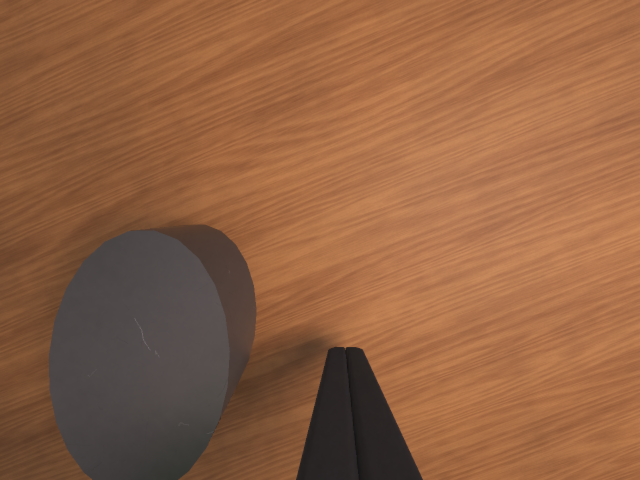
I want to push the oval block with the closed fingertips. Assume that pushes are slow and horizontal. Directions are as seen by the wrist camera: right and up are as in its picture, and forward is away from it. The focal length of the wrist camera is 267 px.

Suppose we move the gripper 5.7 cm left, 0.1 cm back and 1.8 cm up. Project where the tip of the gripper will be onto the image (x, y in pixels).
[213, 313]

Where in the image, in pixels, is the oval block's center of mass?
[169, 344]

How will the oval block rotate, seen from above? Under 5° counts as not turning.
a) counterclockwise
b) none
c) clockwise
a
